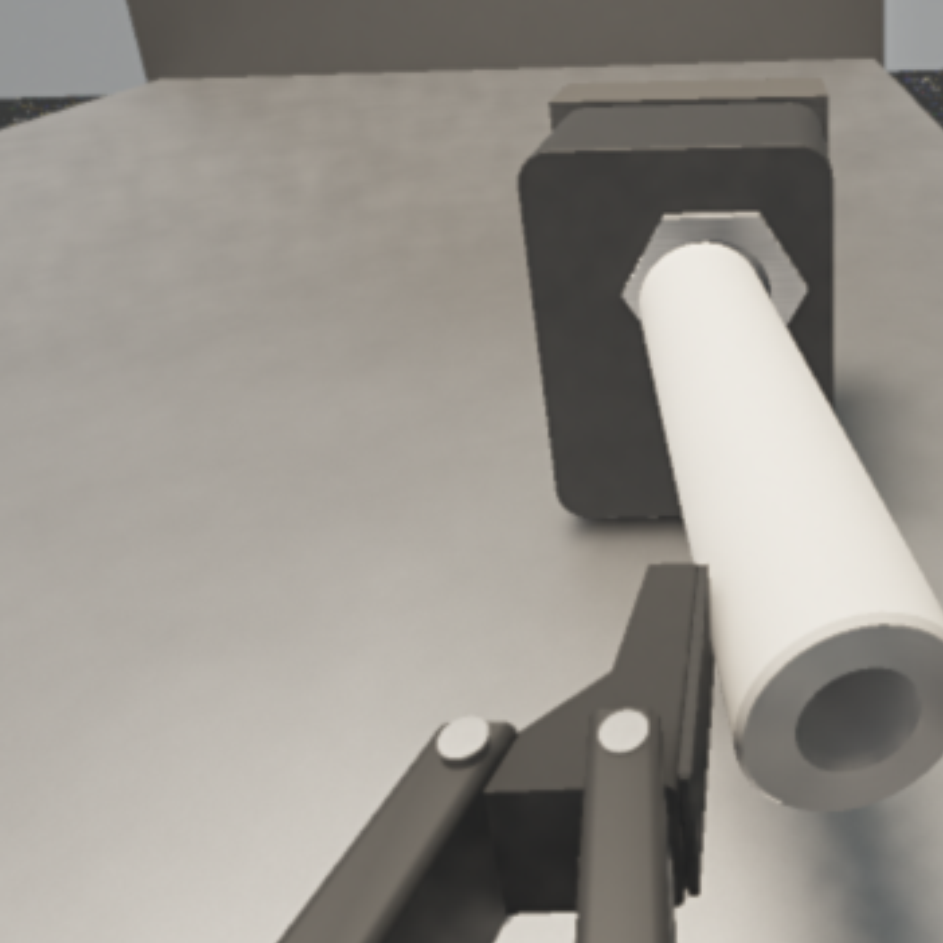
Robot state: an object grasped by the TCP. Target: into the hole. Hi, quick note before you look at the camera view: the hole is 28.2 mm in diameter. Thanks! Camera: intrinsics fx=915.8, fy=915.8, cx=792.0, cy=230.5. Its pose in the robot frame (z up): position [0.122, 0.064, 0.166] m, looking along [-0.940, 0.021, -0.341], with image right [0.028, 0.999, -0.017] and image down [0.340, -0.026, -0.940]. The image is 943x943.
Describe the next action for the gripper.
Tilt the object's tail end 12° to the left and 3° away from the viewer, pivoting on its leading end. Move the object 3.0 mm to the right and 5.7 mm away from the viewer. Then push it straight in.
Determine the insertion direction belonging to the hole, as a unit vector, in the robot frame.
[-1.00, 0.00, 0.00]
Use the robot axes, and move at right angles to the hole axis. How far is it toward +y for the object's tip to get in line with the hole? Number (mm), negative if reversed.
2.0
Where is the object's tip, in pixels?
(700, 301)
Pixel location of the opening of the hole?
(714, 293)
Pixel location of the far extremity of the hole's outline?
(707, 343)
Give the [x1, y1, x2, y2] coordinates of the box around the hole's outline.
[658, 240, 770, 343]
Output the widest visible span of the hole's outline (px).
113 px
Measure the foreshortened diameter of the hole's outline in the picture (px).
102 px
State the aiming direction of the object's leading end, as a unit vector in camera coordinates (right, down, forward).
[-0.24, -0.32, 0.92]
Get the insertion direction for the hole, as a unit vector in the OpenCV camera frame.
[-0.03, -0.34, 0.94]
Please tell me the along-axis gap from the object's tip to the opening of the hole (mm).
18.1 mm
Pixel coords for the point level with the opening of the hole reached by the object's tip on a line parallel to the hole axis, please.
(705, 270)
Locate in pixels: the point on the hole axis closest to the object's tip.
(710, 324)
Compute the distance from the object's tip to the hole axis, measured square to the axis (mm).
6.4 mm
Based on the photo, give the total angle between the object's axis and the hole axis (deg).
12°
